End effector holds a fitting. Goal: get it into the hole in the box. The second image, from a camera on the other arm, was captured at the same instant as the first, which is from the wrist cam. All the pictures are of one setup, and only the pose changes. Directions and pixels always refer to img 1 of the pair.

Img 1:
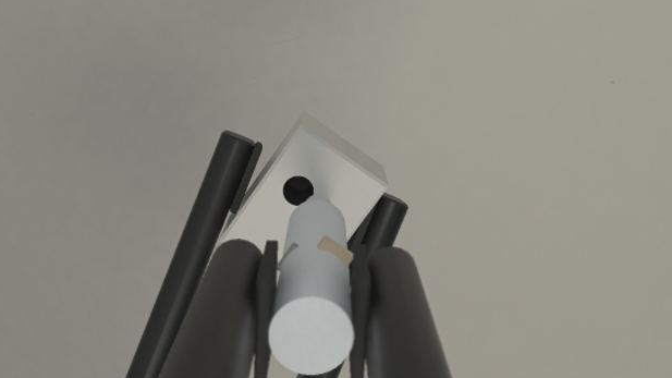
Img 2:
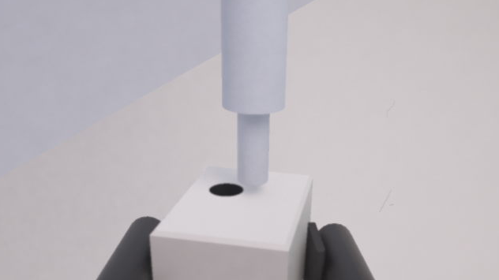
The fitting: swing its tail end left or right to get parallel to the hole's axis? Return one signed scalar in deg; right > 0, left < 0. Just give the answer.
0

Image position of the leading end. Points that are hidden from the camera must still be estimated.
(318, 207)

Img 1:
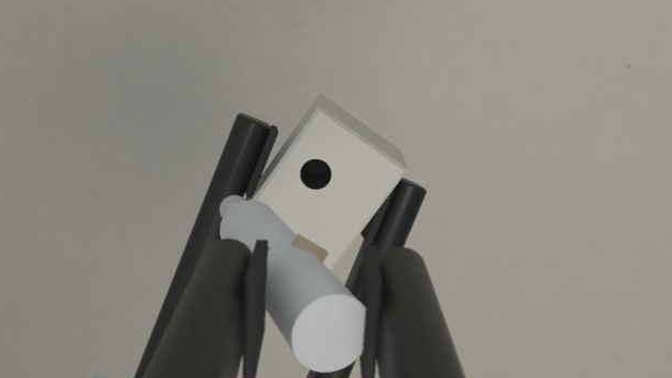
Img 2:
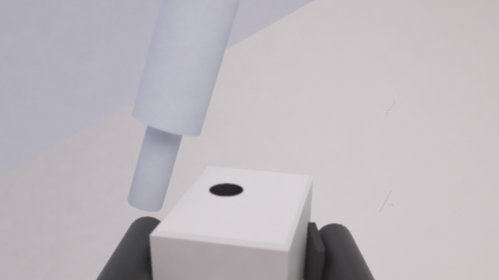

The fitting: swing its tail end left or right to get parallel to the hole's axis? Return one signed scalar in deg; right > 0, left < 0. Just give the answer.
-18

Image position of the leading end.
(233, 208)

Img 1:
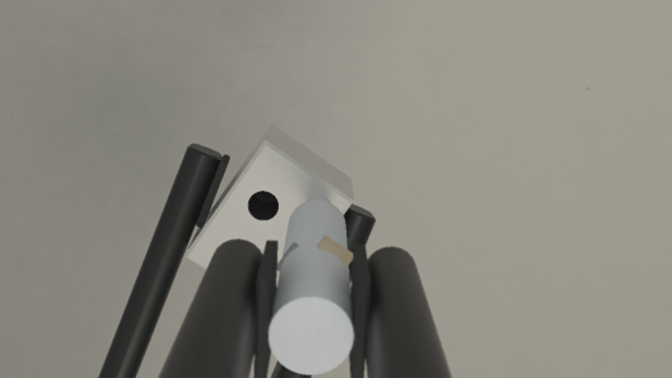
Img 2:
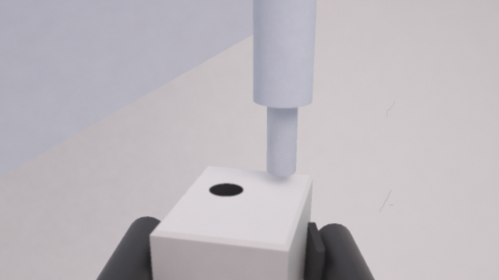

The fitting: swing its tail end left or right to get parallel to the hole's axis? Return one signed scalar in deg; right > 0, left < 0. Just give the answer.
1

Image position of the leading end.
(318, 207)
